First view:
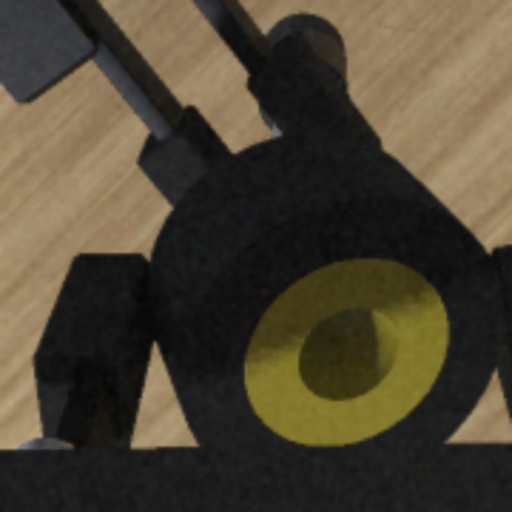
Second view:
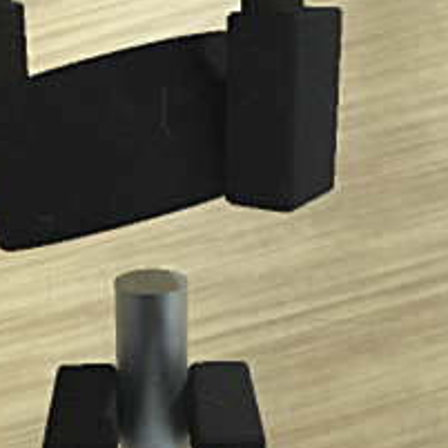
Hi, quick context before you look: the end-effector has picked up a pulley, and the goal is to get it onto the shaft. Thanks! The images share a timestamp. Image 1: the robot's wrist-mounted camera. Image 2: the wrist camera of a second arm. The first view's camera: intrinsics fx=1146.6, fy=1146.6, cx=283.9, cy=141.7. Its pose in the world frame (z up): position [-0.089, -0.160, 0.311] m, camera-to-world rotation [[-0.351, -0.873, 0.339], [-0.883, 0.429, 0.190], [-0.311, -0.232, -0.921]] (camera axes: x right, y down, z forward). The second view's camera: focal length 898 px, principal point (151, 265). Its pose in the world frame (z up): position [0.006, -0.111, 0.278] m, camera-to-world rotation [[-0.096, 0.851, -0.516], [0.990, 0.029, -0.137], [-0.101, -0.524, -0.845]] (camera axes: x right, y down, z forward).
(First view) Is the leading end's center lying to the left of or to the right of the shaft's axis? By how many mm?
Left, 1.0 mm
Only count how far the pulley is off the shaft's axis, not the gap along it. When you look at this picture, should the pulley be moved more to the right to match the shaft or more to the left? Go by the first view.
right
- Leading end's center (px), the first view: (294, 271)
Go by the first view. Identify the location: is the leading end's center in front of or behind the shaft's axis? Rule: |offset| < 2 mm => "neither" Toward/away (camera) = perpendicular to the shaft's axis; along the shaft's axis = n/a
In front
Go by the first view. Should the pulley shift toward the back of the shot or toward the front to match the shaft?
Toward the back
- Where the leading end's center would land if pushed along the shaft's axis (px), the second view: (135, 293)
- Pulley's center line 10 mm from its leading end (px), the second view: (111, 136)
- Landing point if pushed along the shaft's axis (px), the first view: (295, 230)
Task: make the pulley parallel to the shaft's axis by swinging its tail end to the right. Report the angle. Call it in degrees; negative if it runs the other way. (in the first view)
-18
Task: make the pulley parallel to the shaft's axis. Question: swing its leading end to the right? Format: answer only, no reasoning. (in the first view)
Yes
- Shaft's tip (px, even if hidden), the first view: (302, 265)
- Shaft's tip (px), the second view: (151, 281)
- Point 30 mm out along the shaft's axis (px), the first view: (302, 406)
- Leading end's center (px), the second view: (133, 213)
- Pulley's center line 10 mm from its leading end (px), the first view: (323, 315)
